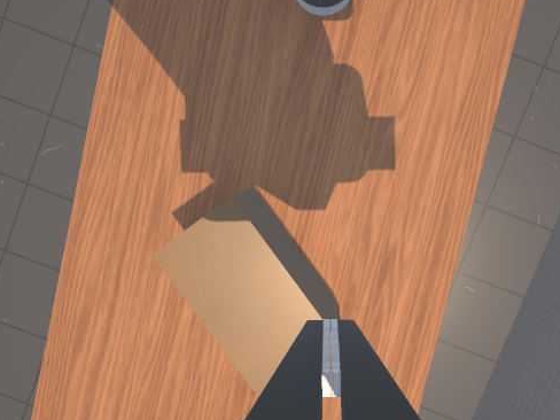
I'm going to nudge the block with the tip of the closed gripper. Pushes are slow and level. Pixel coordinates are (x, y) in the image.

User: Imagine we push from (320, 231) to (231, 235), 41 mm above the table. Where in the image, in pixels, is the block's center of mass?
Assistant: (257, 283)

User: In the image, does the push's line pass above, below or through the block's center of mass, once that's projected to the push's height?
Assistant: Above it

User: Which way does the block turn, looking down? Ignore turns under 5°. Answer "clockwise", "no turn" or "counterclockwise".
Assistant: counterclockwise
